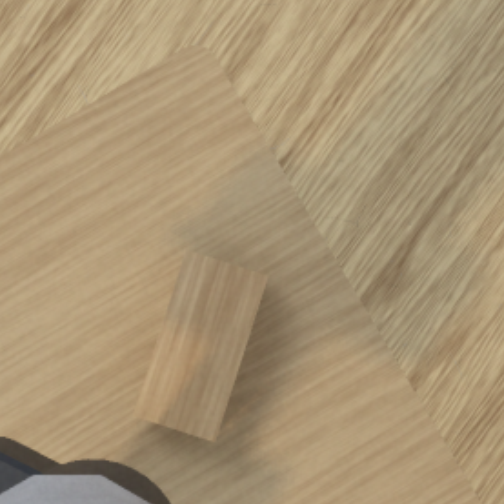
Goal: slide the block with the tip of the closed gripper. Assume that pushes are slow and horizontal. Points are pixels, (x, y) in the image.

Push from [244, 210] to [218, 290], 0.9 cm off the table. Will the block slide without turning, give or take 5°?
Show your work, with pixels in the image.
In the image, it goes mostly down.
The center of mass is at [201, 344].
The push's line passes through the center of mass.
Pushing down, through the center of mass, slides it with almost no turn.
Answer: Yes
